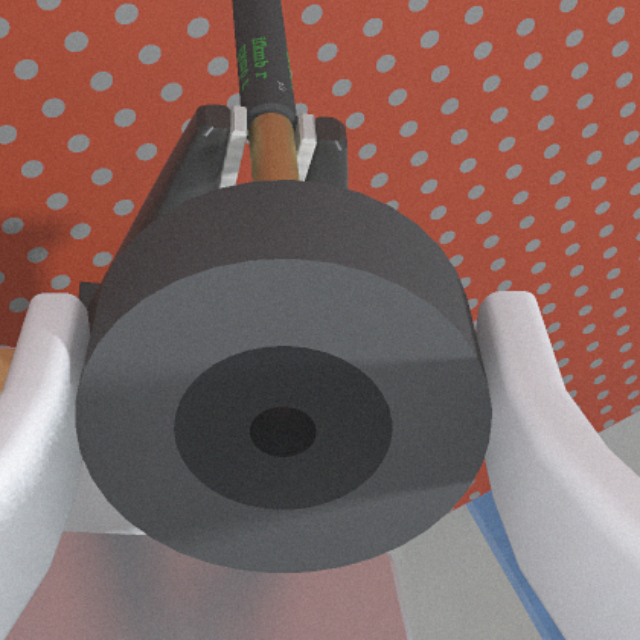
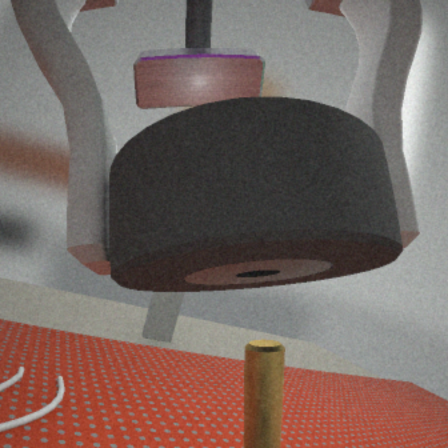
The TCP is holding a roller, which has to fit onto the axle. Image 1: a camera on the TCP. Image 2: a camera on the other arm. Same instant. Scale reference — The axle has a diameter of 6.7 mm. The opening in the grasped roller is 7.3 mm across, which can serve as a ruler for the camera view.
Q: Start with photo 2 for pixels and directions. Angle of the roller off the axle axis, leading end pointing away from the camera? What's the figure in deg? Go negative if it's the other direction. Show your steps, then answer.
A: If it were straight, the roller would be seen about 88° from end-on
It's seen about 98° from end-on
Its back end leans 98 - 88 = 10° away from the camera, so its leading end points toward the camera
Answer: -10
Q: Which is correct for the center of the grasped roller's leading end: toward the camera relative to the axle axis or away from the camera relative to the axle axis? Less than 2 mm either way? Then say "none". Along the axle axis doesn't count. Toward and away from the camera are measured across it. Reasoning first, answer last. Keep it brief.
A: Photo 2: leading end at [258, 273], axle at [264, 343]
Photo 1: leading end at [282, 339], axle at [286, 274]
Let g be the gap along the axis, d the offset away from photo 2's camera, and s the offset to the right in photo 2
s ≈ -1.3 mm
In photo 2 it looks 10.9 mm out along the axis: 0.97 g + 0.22 d = 10.9
In photo 1 it looks 7.8 mm out along the axis: 0.71 g - 0.67 d + 0.21 s = 7.8
Solving: g = 11.3 mm, d = -0.1 mm
Answer: none
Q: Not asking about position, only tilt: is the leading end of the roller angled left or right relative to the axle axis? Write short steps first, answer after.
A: Leading end at [258, 273]
10 mm back along its center line: [252, 213]
If it were straight, that would be at [258, 211]
The difference has a component of 6.9 px left
At about 6.24 px/mm, that's 6.9 / 6.24 = 1.1 mm
Its back end leans asin(1.1 / 10) = 6° that way, so its leading end points right
Answer: Right
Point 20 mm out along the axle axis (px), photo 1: [299, 396]
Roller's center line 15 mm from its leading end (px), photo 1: [282, 422]
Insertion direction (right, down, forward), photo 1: [-0.06, -0.70, 0.71]
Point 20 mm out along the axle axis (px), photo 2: [266, 219]
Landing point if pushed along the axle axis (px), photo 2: [256, 343]
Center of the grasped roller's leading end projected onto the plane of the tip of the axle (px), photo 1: [276, 274]
